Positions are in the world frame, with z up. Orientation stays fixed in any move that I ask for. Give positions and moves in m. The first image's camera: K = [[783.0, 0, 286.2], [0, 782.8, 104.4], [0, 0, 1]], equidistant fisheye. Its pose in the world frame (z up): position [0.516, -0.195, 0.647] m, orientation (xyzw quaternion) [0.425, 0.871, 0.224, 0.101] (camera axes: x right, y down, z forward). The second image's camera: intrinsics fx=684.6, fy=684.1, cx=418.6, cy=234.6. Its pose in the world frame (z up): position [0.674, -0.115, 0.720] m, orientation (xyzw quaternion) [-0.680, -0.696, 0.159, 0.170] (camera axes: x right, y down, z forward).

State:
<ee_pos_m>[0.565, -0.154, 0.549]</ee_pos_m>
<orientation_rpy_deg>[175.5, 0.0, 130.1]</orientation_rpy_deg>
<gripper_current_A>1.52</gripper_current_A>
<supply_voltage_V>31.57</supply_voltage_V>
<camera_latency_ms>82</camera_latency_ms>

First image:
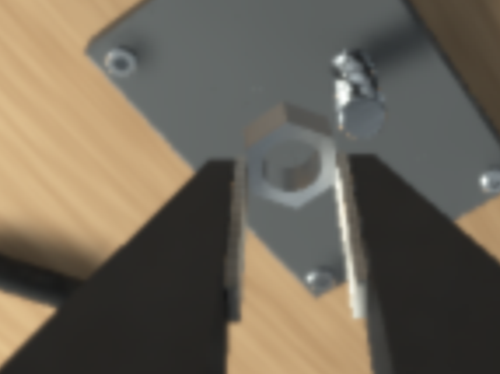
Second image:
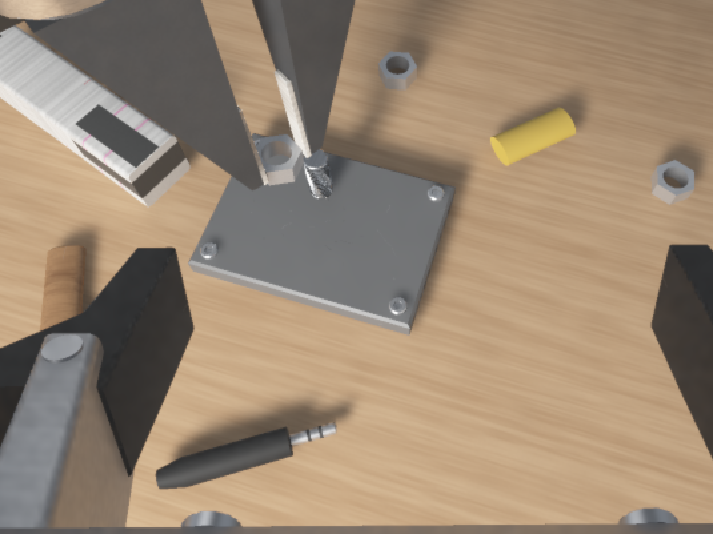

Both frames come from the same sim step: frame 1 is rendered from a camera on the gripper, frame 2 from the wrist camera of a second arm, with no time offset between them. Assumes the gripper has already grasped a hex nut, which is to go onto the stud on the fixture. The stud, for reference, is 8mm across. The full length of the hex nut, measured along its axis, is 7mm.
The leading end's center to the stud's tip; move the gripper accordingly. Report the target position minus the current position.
[-0.008, 0.009, -0.007]
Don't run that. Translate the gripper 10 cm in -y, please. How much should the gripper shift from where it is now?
[0.000, -0.100, 0.000]
